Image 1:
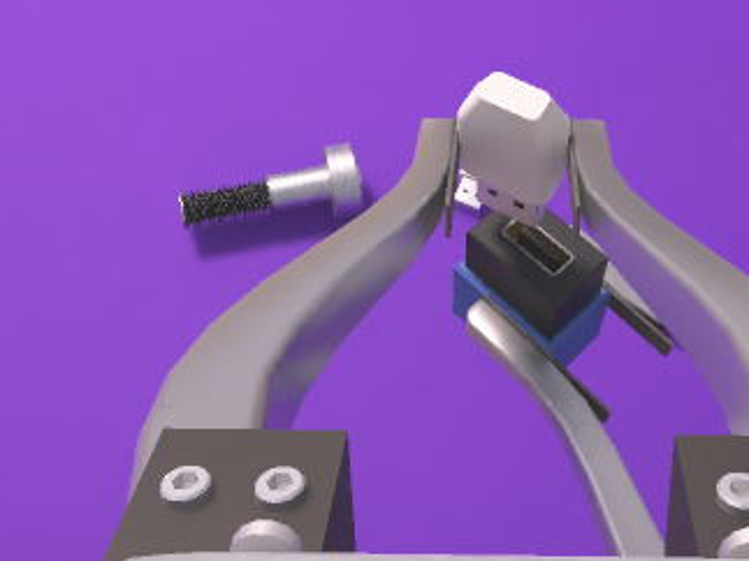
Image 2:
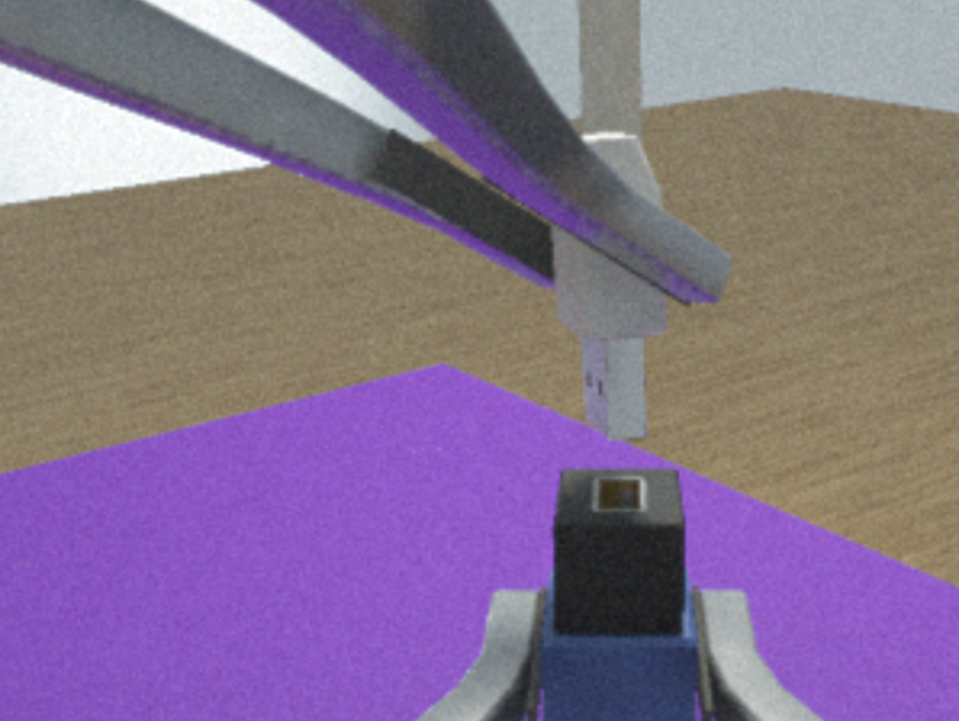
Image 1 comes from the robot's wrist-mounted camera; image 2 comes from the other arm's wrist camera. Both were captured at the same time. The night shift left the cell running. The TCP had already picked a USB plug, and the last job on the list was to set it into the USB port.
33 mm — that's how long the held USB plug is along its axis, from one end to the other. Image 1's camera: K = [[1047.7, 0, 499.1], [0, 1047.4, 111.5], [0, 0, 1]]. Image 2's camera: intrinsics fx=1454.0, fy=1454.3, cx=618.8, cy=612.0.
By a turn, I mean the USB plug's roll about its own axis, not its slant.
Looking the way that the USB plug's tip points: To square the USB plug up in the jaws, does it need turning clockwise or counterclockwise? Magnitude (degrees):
Counterclockwise, 28°
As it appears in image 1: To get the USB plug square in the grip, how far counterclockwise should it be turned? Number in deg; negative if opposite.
28
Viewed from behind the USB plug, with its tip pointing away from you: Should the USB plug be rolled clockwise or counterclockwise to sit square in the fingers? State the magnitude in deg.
Counterclockwise, 28°
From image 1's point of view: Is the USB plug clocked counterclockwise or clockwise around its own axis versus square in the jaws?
Clockwise
